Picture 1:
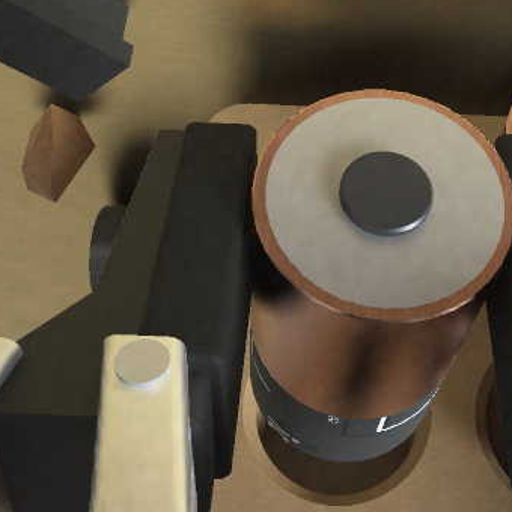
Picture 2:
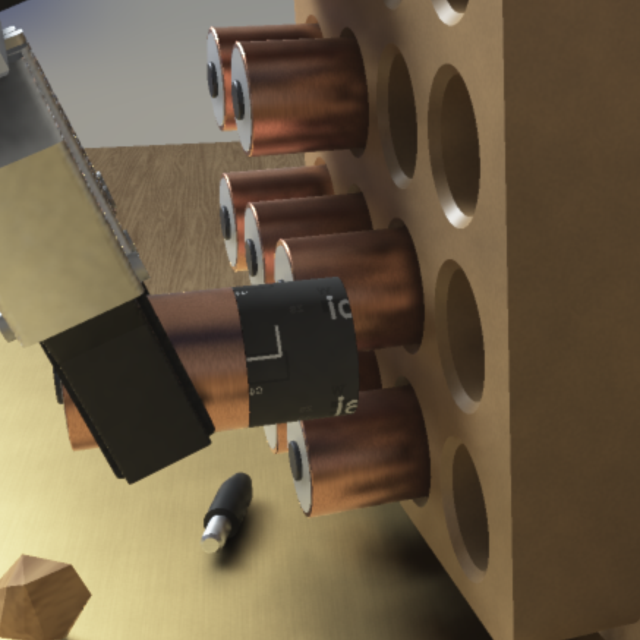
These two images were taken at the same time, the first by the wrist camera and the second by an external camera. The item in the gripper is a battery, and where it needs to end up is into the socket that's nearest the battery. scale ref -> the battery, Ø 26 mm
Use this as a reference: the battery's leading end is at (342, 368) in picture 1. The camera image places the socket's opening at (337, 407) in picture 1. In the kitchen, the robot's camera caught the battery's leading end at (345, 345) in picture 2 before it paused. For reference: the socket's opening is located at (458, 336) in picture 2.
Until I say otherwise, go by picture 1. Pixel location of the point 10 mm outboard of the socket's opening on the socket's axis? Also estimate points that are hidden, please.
(339, 387)
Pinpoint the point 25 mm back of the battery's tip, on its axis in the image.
(359, 298)
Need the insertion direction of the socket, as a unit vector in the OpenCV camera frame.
[0.00, 0.53, 0.85]
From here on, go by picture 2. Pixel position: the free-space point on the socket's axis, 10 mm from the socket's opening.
(408, 343)
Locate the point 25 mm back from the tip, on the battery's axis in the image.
(209, 361)
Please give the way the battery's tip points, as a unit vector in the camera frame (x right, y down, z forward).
[0.94, -0.11, 0.33]
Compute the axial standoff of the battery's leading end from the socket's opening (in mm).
22.2
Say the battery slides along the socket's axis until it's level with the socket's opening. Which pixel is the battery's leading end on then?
(458, 329)
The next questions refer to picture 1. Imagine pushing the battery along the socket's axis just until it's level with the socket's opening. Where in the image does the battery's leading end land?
(337, 416)
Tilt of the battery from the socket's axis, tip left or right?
left
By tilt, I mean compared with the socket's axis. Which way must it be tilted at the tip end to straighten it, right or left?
right
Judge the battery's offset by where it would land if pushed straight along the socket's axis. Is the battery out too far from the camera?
No
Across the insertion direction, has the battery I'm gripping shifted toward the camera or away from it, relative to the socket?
It has shifted toward the camera.
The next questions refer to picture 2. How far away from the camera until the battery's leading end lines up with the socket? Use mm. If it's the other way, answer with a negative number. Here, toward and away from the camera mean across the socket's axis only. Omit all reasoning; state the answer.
+0.4
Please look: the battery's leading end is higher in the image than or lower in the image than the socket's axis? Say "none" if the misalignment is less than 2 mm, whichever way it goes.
none
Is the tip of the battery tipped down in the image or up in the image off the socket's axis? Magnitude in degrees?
1° down
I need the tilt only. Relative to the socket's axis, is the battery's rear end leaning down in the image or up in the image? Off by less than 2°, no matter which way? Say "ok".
ok
